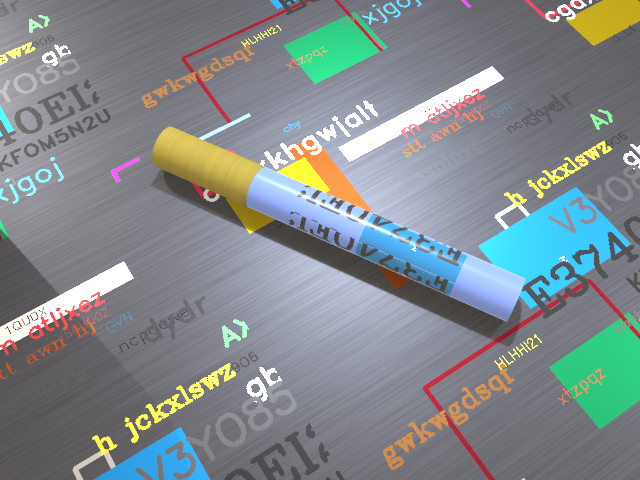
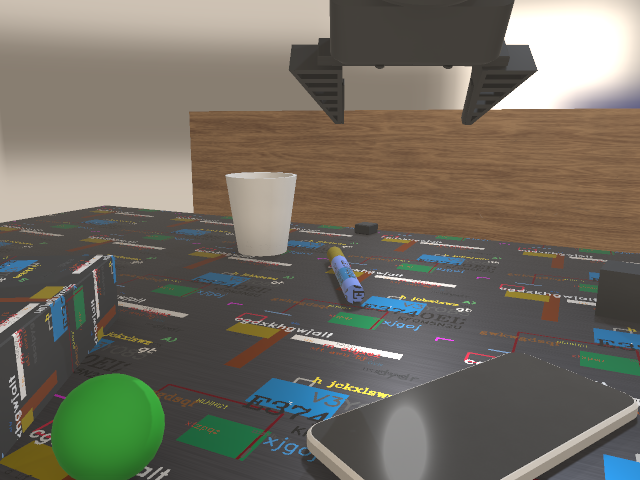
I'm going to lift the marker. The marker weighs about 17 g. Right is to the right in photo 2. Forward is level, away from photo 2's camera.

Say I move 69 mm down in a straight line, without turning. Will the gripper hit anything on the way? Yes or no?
No
